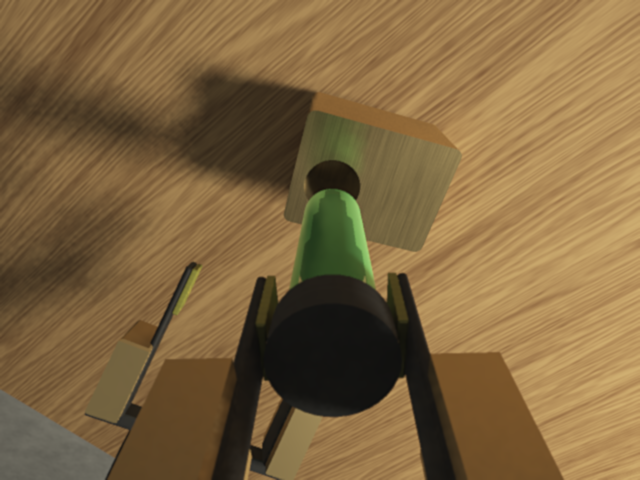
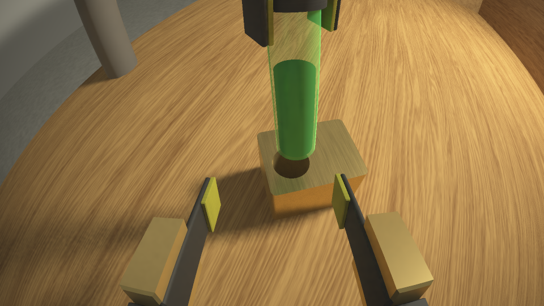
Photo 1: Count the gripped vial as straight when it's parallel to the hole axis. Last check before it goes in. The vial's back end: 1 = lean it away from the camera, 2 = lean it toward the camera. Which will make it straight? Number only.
1
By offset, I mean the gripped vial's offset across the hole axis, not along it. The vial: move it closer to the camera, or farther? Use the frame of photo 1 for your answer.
Closer
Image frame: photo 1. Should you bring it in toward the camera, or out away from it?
In toward the camera
